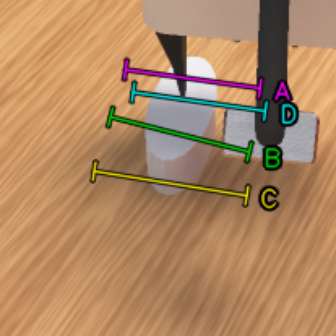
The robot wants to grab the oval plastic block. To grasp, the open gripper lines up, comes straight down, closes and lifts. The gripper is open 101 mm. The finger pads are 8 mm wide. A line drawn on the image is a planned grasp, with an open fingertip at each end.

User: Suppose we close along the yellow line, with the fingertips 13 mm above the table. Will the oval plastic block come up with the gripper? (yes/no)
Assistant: no
